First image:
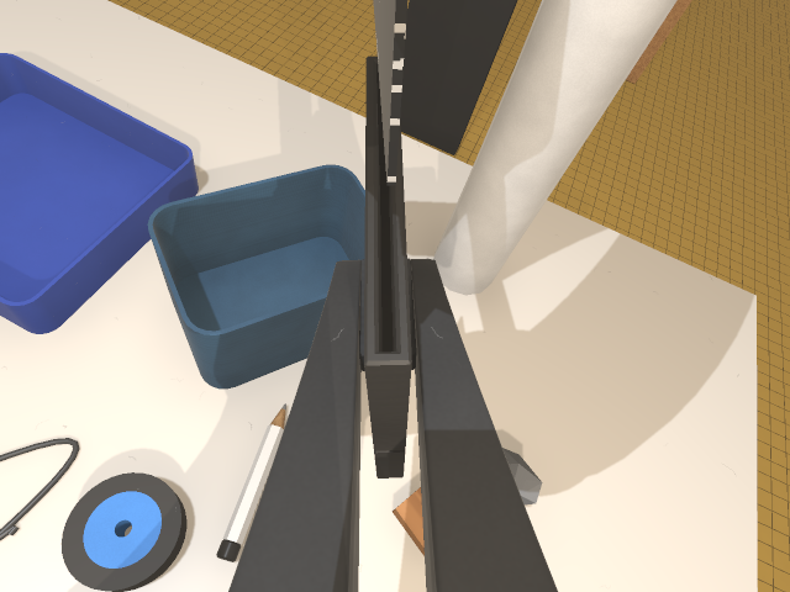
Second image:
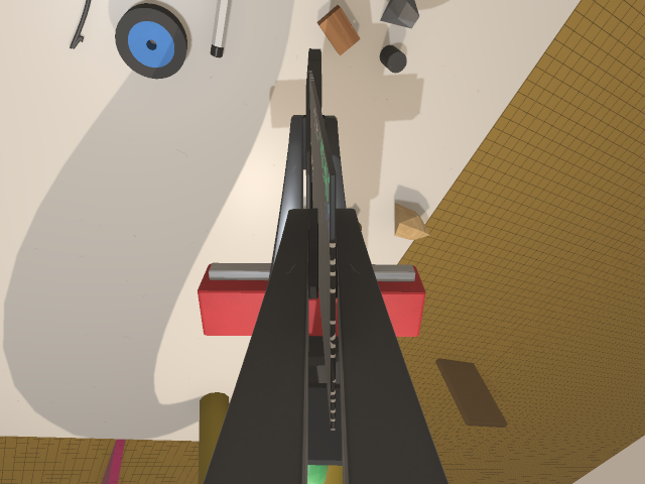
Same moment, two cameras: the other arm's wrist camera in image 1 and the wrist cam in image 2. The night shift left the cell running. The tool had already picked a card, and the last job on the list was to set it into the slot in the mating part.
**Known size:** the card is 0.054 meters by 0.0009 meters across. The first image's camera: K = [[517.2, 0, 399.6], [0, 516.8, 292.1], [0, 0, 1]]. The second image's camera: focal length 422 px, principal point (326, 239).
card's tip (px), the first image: (380, 57)
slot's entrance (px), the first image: (384, 176)
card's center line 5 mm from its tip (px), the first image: (381, 18)
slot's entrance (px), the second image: (313, 166)
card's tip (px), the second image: (312, 155)
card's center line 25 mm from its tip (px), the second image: (316, 183)
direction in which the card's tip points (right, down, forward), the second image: [-0.07, -0.50, 0.86]
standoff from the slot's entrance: 11.8 mm
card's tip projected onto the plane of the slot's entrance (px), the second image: (313, 140)
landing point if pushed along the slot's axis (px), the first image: (382, 127)

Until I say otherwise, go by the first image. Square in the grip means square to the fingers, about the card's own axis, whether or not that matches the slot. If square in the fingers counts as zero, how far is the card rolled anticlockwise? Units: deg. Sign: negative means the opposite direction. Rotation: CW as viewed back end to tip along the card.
0

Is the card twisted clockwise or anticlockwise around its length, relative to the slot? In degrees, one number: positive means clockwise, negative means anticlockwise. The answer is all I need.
-2

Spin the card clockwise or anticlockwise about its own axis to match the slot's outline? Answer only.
clockwise

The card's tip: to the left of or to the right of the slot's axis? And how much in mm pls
left, 0.2 mm

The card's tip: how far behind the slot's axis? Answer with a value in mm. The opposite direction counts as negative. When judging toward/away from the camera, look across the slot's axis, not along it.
10.5

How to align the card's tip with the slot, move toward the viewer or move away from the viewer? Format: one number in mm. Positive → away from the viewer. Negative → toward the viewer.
-10.5

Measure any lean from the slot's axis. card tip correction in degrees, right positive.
3

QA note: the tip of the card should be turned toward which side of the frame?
Right

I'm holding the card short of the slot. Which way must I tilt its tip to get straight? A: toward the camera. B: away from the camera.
B

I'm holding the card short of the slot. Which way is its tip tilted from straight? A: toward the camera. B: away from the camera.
A

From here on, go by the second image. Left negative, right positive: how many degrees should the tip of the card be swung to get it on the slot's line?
3°
